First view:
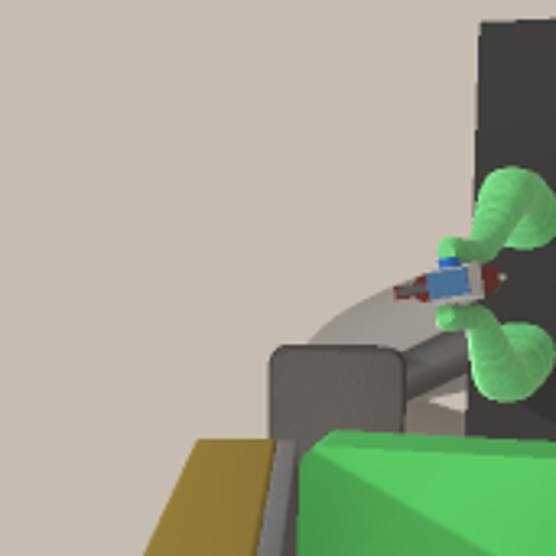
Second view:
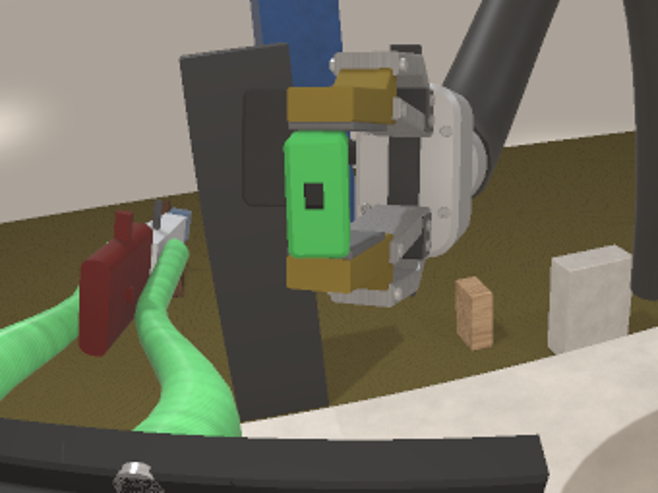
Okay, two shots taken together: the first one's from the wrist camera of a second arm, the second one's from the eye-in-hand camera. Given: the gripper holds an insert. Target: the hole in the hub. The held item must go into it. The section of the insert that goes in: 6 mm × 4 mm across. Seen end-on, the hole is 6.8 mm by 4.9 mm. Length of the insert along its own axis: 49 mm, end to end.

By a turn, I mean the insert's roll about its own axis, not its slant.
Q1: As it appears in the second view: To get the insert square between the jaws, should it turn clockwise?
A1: no

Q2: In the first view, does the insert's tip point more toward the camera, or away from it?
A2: toward
